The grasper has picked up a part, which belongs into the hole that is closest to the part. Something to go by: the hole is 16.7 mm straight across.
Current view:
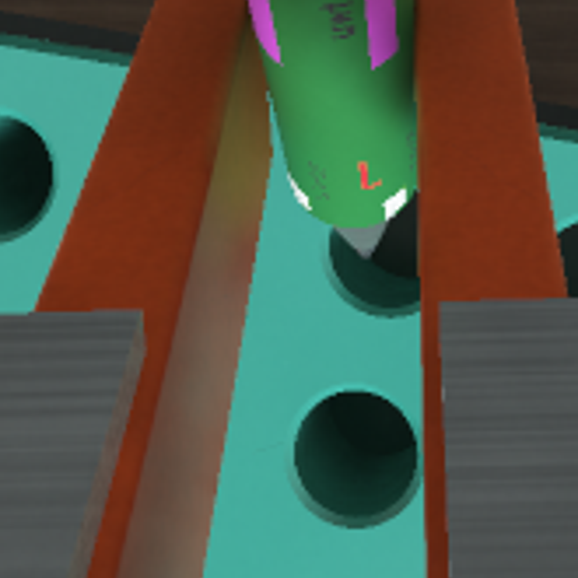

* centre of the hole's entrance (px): (389, 246)
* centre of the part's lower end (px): (365, 252)
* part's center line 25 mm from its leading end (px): (353, 160)
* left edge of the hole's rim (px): (327, 245)
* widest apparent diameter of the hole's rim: 126 px
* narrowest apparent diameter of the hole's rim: 123 px
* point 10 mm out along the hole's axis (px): (381, 254)
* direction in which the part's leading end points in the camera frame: [0.03, 0.52, 0.86]
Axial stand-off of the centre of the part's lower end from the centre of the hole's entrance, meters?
Can't tell exactly when looking along the axis: about 0.011 to 0.031 m. A side view would settle it.
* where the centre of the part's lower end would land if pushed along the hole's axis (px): (389, 232)
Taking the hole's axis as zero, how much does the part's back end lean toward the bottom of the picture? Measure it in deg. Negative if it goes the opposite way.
-27
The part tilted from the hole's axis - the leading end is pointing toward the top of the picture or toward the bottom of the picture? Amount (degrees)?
27° down
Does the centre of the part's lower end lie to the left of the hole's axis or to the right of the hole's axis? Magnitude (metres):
0.000 m
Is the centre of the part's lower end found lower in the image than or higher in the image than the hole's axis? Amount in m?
0.002 m higher
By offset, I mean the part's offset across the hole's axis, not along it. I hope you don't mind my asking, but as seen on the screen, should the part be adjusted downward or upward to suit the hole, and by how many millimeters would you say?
Downward, 2 mm
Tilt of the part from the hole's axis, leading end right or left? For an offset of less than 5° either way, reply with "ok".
ok
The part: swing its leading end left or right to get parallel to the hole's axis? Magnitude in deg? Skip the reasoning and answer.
3° right
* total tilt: 27°
